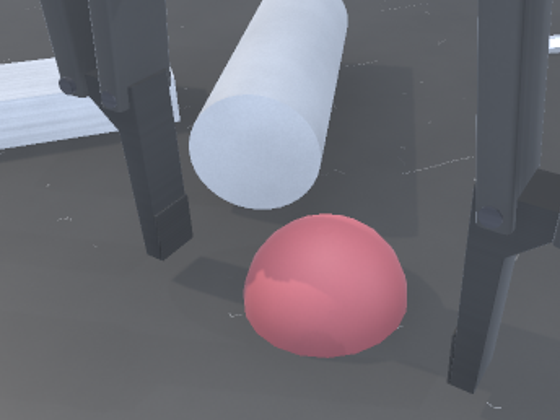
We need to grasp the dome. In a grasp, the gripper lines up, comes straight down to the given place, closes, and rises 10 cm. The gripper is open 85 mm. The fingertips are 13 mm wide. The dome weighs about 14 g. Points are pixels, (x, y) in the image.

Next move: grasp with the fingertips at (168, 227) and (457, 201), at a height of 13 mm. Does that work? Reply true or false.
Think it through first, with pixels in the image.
Way in: clear.
The fingers overlap it by 4 mm from their tips.
They meet a corner or a slope.
That's too steep for friction to hold.
Answer: false
